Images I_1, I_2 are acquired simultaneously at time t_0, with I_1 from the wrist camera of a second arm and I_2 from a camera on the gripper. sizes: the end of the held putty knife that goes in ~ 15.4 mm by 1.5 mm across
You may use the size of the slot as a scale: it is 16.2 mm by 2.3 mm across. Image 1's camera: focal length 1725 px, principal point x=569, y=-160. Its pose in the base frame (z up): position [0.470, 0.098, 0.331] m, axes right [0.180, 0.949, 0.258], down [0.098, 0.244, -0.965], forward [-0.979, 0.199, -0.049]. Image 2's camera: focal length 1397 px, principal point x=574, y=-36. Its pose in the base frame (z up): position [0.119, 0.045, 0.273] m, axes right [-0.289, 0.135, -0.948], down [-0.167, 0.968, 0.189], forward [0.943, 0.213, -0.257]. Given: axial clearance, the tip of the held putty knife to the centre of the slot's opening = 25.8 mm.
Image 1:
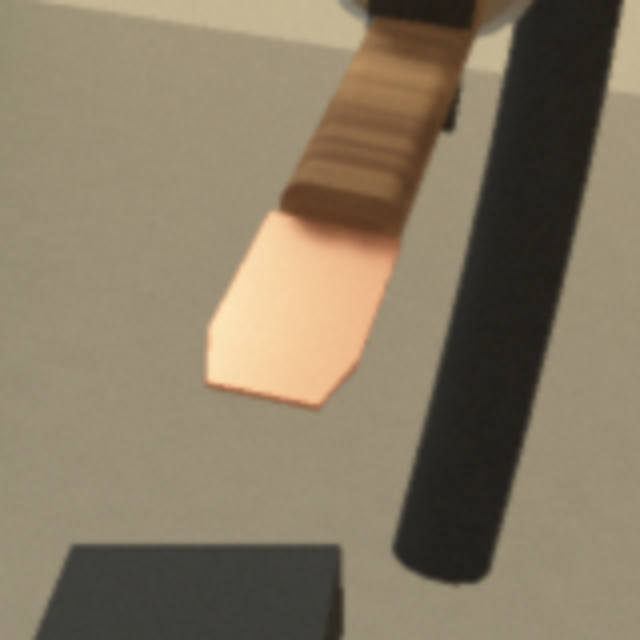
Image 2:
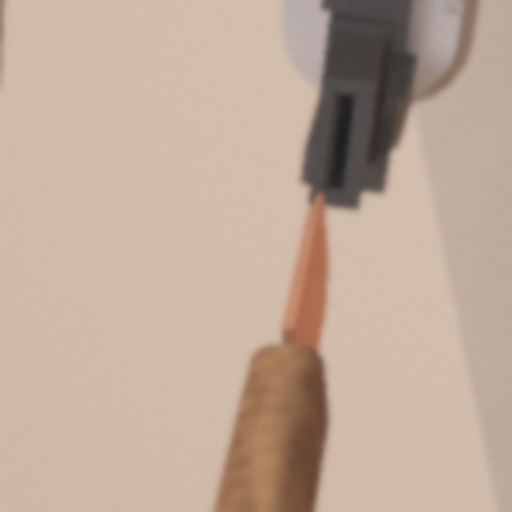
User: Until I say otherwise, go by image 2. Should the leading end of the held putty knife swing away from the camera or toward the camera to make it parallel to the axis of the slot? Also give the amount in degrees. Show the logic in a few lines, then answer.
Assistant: If it were straight, the held putty knife would be seen about 30° from end-on
It's seen about 36° from end-on
Its rear end leans 36 - 30 = 6° away from the camera, so its leading end points toward the camera
So: away, 6°
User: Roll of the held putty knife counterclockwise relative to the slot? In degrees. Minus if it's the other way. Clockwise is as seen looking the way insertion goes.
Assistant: 10
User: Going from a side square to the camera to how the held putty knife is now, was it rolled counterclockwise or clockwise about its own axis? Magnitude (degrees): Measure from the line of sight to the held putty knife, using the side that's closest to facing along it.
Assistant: counterclockwise, 14°
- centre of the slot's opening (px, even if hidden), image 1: x=209, y=585
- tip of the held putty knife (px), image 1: x=262, y=396
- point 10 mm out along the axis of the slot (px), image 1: x=231, y=504
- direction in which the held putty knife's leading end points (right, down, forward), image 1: [-0.10, 0.30, -0.95]
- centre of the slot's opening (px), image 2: x=341, y=145
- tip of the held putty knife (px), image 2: x=323, y=227
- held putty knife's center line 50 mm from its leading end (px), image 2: x=267, y=503
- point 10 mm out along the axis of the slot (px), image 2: x=334, y=174
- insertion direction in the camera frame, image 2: [-0.06, -0.32, 0.95]
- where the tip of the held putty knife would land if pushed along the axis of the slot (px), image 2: x=342, y=145
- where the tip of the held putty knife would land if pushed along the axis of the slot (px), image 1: x=209, y=586
